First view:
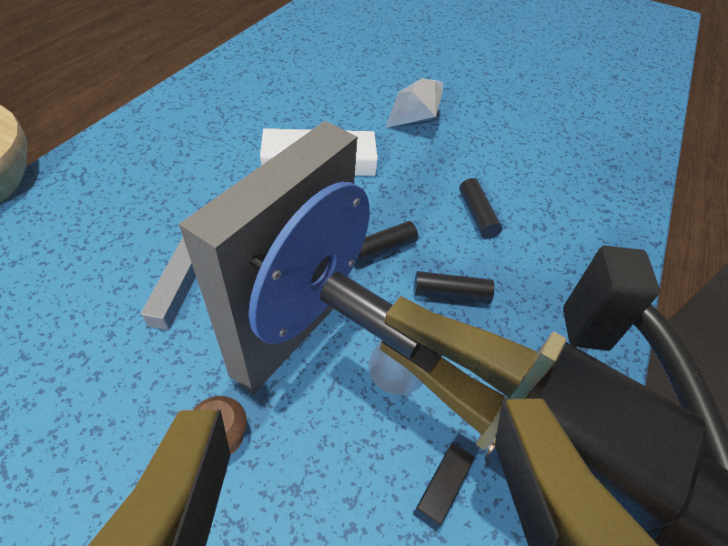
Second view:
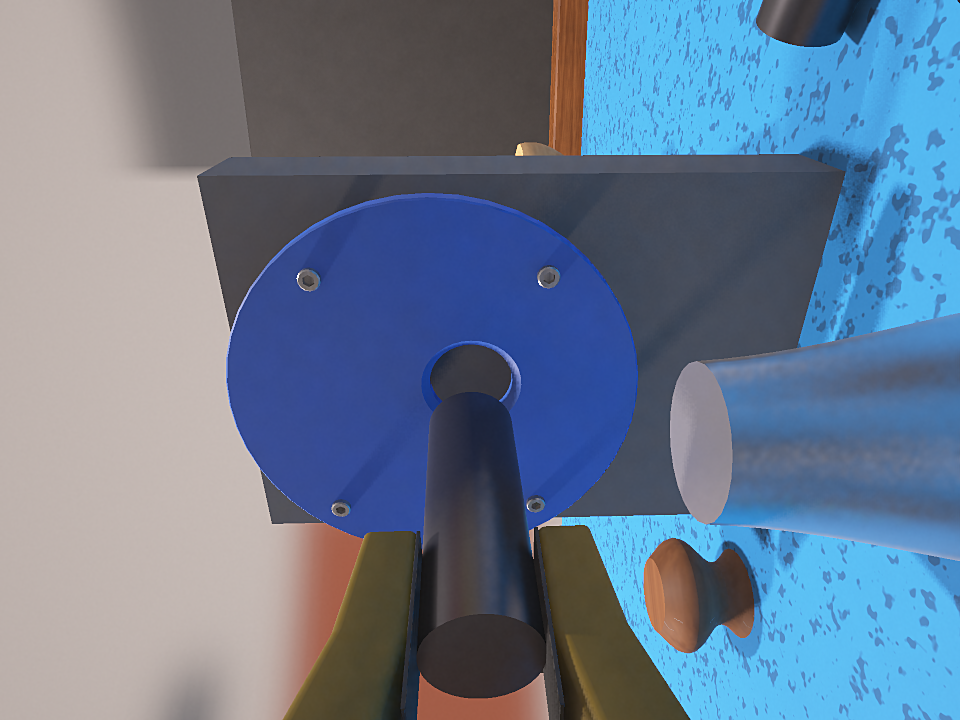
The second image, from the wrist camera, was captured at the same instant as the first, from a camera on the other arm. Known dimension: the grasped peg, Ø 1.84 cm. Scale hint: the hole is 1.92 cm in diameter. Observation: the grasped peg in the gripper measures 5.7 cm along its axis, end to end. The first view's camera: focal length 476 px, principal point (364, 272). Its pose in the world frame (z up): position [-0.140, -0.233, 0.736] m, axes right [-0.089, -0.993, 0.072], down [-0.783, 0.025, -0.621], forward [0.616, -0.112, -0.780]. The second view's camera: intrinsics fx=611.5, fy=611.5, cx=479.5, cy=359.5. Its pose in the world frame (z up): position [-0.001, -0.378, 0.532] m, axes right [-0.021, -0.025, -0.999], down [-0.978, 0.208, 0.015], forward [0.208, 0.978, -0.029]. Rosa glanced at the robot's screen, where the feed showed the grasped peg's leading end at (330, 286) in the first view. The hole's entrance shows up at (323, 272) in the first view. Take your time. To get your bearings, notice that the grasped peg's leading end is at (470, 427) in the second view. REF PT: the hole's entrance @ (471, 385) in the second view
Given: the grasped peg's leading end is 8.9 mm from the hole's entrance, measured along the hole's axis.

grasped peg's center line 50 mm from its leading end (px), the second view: (480, 619)
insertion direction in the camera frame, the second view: [-0.03, -0.48, 0.88]
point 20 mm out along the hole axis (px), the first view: (353, 290)
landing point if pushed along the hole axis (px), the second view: (469, 405)
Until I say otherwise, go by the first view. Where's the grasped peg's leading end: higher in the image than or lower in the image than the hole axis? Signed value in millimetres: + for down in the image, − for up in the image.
4.4
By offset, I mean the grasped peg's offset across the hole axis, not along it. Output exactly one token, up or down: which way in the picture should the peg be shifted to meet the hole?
up
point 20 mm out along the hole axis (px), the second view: (473, 436)
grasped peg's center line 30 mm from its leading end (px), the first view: (376, 315)
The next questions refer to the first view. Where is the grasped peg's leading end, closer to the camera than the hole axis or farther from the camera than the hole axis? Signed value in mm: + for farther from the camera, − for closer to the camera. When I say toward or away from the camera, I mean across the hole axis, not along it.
-3.1
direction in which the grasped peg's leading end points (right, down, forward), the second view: [-0.04, -0.48, 0.88]
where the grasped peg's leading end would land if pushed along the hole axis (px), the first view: (317, 278)
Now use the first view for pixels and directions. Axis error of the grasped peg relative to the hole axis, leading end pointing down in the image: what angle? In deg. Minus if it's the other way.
0
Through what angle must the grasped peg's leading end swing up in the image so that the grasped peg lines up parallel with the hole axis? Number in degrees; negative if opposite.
0
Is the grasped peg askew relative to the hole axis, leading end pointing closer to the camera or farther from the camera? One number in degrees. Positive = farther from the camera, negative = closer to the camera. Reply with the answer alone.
0
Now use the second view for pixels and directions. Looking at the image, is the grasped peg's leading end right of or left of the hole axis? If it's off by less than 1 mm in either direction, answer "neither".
neither
